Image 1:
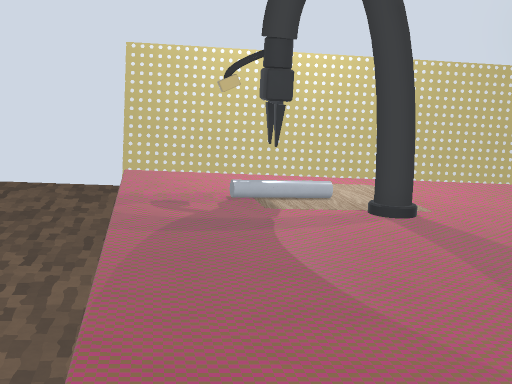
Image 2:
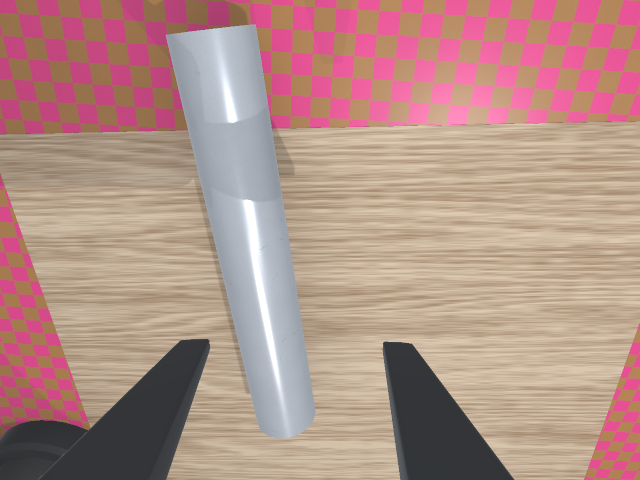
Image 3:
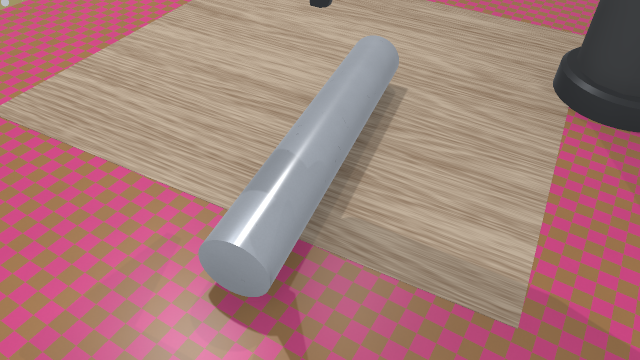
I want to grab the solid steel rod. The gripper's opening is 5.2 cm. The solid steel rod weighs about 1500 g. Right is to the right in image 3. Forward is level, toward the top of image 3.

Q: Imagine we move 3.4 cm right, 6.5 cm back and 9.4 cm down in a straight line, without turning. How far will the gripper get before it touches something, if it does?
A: About 9.1 cm
